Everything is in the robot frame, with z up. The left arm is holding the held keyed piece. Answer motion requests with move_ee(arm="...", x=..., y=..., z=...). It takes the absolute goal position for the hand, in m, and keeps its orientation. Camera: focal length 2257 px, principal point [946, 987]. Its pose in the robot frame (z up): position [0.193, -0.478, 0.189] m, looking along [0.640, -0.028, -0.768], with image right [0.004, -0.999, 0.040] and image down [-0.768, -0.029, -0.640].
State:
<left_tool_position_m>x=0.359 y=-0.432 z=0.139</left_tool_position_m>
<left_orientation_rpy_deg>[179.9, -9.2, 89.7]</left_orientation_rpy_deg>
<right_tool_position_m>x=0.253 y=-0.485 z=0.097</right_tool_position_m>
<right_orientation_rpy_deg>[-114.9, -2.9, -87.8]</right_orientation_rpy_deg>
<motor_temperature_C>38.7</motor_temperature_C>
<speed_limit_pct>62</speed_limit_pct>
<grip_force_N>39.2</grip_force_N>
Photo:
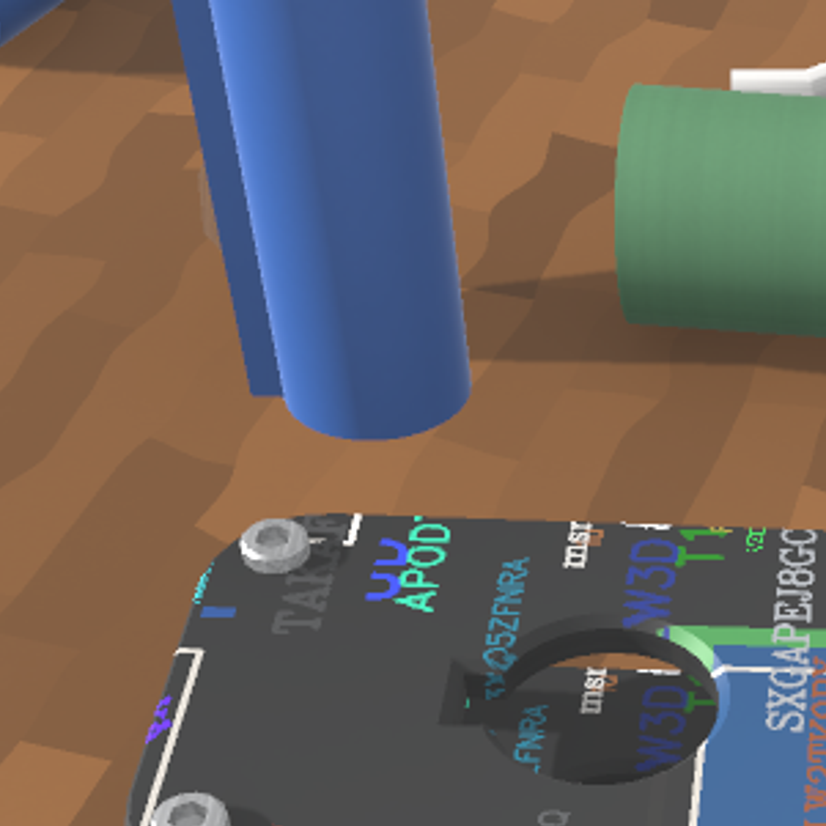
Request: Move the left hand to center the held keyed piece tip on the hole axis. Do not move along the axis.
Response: move_ee(arm="left", x=0.324, y=-0.455, z=0.139)

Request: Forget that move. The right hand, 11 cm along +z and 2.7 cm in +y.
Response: move_ee(arm="right", x=0.253, y=-0.458, z=0.207)
